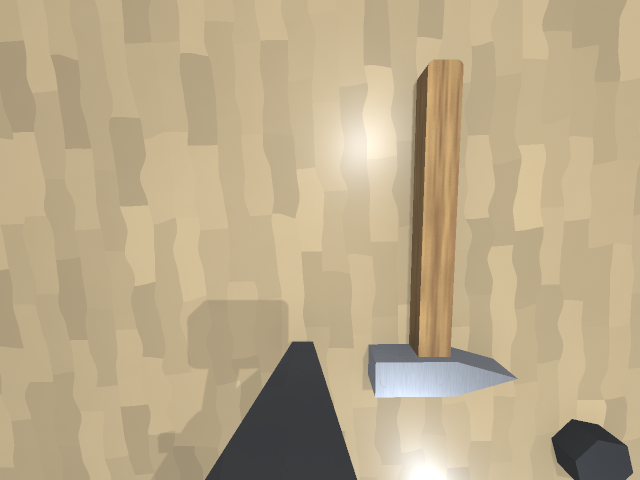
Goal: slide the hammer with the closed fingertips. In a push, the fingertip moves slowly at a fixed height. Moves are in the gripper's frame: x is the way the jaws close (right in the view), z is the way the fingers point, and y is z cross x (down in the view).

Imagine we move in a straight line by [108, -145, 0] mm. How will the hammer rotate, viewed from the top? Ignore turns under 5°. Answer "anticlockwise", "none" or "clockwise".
clockwise

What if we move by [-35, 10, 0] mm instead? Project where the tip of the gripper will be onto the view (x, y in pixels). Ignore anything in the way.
[250, 360]

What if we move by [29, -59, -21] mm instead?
[353, 263]
